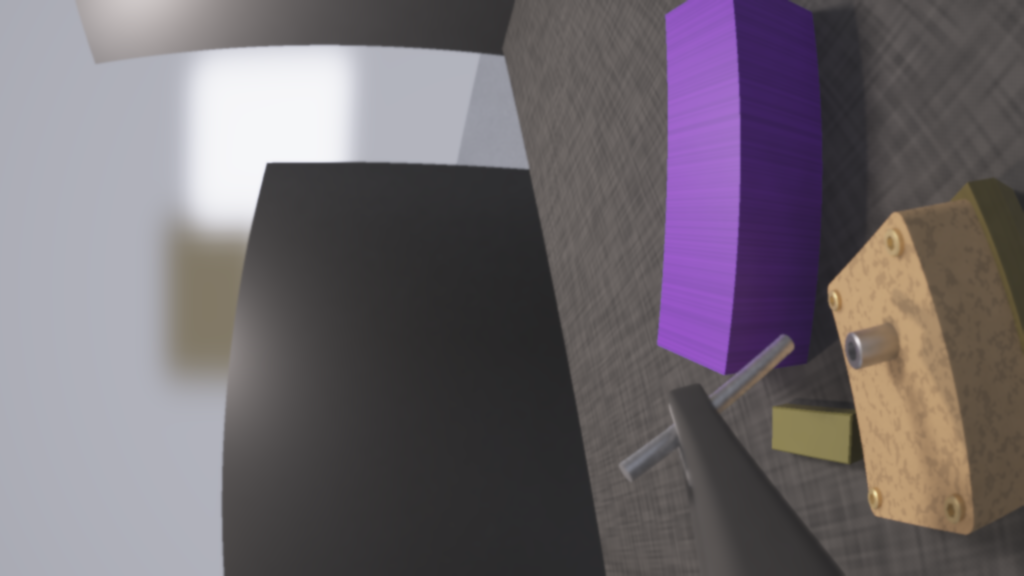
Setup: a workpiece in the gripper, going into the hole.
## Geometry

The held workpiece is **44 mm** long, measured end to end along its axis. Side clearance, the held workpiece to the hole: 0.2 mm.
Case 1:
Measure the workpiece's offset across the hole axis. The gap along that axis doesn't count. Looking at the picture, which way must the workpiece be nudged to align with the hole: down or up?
Down

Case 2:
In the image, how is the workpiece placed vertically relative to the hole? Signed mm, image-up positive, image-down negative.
+5 mm

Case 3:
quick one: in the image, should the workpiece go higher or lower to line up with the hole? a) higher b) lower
b

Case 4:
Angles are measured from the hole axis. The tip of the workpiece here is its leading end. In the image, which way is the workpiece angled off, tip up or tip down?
Tip up

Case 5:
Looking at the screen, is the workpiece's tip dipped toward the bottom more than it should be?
No

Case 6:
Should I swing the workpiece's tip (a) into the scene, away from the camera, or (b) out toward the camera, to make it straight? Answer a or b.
b

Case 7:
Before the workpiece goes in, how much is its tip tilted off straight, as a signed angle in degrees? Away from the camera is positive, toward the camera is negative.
+21°

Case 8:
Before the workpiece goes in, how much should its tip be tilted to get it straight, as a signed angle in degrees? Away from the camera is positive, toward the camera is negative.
-21°

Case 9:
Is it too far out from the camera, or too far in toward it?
Too far in toward the camera, 4 mm.
